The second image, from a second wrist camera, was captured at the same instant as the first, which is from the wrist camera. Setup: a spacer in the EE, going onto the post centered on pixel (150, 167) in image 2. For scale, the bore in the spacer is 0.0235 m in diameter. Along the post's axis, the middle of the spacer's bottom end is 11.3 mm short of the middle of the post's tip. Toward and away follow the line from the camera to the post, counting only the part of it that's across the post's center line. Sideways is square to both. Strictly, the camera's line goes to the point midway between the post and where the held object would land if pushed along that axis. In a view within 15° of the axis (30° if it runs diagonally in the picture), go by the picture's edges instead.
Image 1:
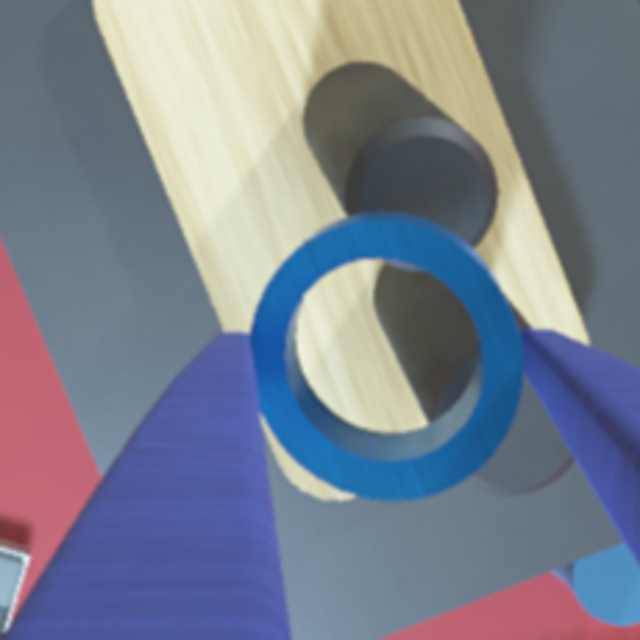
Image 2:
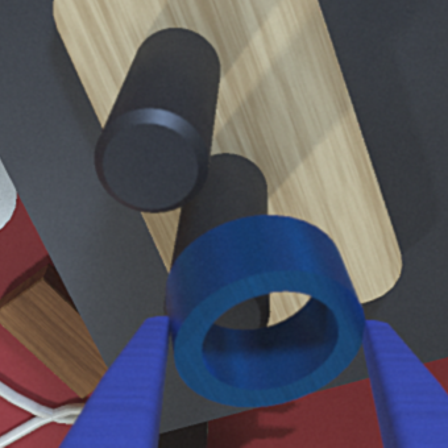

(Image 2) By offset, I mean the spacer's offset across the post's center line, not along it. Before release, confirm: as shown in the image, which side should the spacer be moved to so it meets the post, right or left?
Left
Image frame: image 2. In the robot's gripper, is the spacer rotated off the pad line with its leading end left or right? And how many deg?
10° left
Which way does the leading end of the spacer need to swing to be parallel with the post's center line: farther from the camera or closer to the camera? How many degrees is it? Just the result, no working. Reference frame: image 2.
10° farther
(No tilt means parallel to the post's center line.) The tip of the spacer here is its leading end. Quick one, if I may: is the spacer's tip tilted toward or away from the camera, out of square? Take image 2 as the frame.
Toward
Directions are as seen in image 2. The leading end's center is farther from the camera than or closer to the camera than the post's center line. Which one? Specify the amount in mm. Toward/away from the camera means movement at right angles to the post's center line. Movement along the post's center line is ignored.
15 mm farther
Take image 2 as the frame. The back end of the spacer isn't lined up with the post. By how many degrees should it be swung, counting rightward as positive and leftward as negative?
-12°
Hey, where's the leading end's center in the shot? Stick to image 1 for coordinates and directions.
x=386, y=338
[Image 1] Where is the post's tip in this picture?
x=515, y=427
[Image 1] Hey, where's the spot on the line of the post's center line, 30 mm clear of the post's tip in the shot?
x=585, y=538
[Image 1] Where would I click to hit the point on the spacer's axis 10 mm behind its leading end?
x=384, y=352
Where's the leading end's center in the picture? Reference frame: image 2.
x=255, y=284
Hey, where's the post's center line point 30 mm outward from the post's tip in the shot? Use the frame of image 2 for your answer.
x=127, y=251
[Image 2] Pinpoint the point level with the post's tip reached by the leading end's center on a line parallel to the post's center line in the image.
x=255, y=251
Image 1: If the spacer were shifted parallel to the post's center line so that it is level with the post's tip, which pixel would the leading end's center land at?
x=372, y=309
